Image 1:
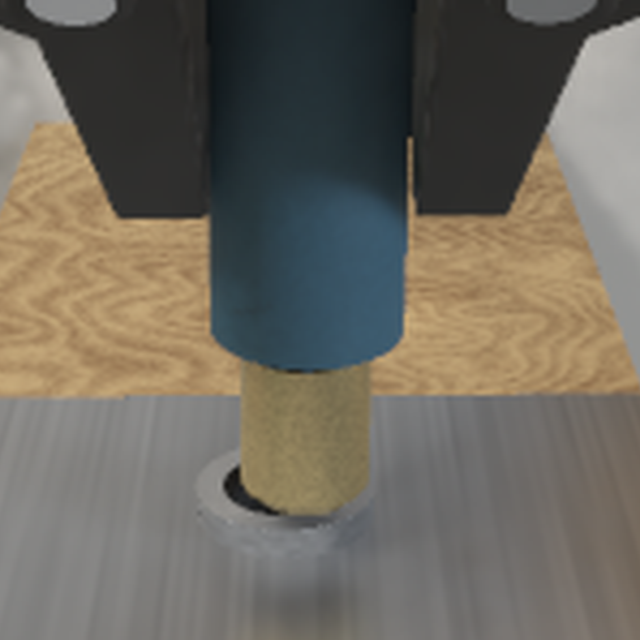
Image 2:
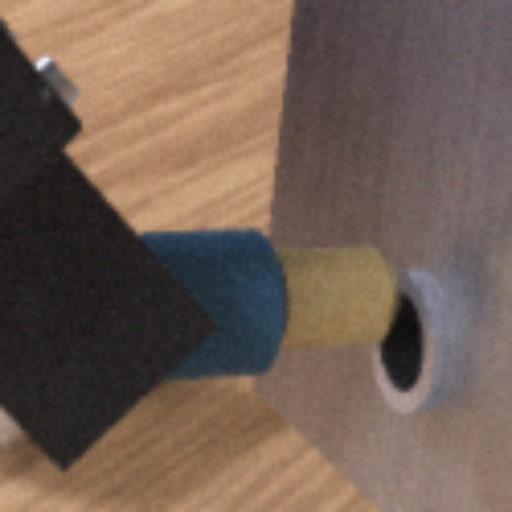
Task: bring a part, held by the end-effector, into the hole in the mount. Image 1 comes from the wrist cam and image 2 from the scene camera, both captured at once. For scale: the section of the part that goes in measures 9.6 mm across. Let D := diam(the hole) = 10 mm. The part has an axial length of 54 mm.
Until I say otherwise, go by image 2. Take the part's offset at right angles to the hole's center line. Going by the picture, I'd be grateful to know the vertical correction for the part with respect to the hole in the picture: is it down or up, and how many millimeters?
Down, 4.7 mm
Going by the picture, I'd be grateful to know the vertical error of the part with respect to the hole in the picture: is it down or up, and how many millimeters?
Up, 4.7 mm
